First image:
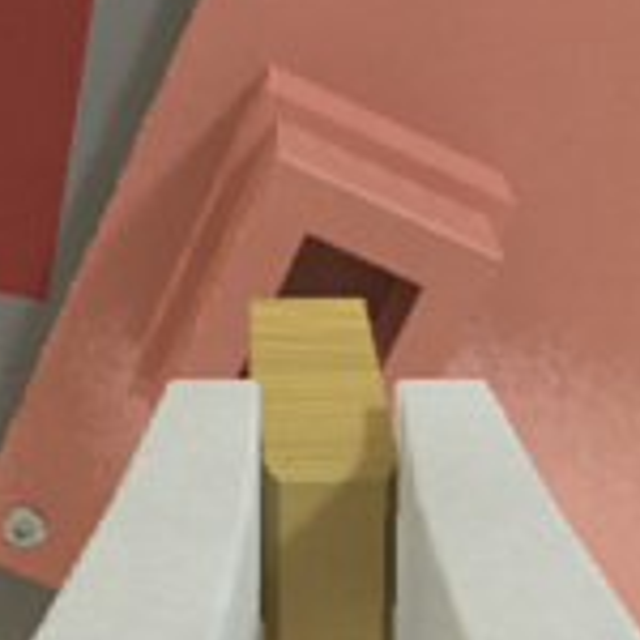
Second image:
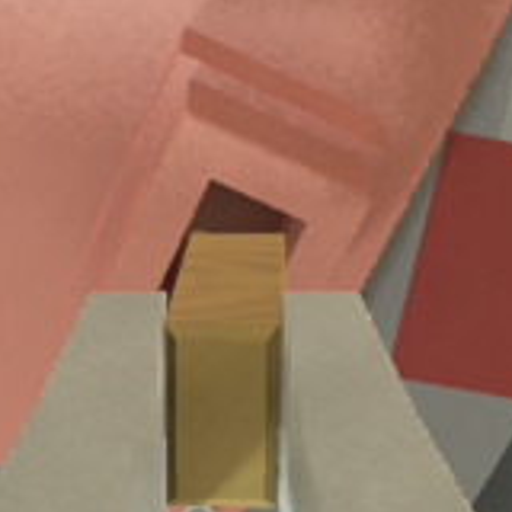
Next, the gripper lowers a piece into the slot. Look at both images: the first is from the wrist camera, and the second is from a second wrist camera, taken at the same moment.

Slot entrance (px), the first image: [321, 349]
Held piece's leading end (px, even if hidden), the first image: [305, 383]
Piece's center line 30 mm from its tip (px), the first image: [328, 546]
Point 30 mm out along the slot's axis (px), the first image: [327, 462]
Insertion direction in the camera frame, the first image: [0.00, -0.36, 0.93]
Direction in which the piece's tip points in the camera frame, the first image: [-0.05, -0.44, 0.90]
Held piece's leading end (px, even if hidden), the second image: [238, 306]
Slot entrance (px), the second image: [223, 273]
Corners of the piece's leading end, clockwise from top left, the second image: [202, 240], [274, 241], [272, 371], [202, 370]
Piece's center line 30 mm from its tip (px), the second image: [223, 405]
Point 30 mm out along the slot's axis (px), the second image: [222, 386]
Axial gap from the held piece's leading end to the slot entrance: 10.1 mm
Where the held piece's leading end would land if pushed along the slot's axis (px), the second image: [237, 273]
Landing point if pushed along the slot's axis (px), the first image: [304, 349]
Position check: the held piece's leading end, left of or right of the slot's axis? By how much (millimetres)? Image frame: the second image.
Right, 1.4 mm
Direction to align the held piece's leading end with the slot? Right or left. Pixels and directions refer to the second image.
Left
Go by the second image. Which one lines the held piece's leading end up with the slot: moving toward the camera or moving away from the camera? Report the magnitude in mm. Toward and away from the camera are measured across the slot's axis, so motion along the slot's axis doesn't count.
0.0 mm
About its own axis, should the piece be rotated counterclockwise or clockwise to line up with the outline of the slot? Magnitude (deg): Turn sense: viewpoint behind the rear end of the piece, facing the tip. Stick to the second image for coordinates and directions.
Clockwise, 25°
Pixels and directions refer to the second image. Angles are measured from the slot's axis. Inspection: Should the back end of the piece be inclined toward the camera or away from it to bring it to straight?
The back end should be inclined 5° away from the camera.
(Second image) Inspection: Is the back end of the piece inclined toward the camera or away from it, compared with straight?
The back end is inclined 5° toward the camera.
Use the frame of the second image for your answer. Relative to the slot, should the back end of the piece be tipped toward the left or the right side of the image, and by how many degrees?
Toward the right side, 3 degrees
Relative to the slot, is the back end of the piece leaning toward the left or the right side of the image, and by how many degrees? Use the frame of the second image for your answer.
Toward the left side, 3 degrees
